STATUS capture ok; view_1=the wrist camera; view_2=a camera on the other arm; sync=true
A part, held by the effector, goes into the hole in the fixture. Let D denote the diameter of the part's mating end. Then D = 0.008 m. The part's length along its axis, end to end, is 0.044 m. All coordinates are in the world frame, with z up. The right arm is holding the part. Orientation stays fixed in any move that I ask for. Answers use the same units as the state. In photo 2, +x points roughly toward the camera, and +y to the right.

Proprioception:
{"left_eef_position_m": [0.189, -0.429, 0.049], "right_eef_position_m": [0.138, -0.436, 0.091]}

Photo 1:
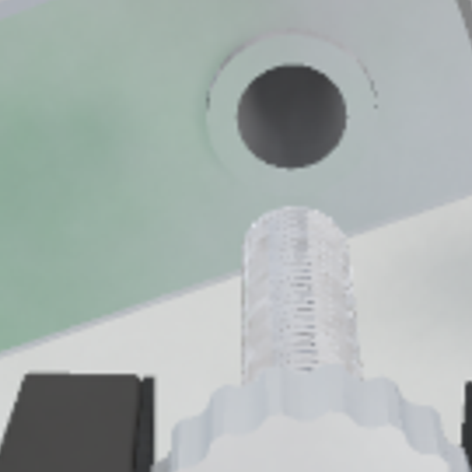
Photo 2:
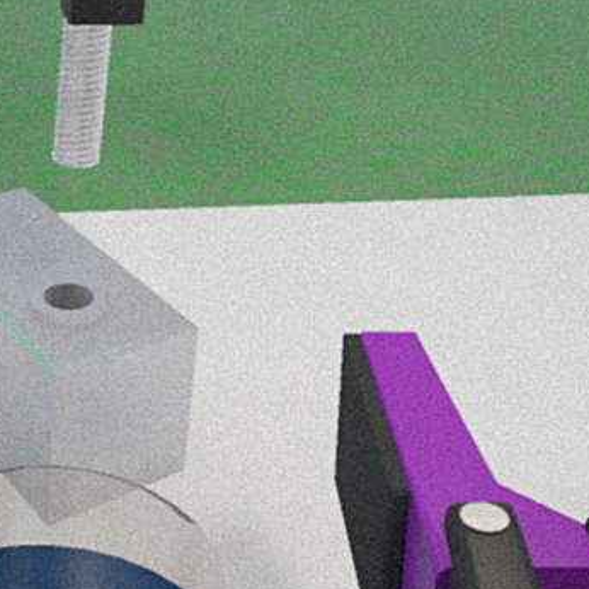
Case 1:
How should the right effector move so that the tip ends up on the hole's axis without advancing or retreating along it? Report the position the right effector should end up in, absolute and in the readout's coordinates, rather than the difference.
[0.138, -0.436, 0.091]

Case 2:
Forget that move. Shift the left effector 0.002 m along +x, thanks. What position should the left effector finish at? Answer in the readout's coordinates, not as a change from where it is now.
[0.191, -0.429, 0.049]
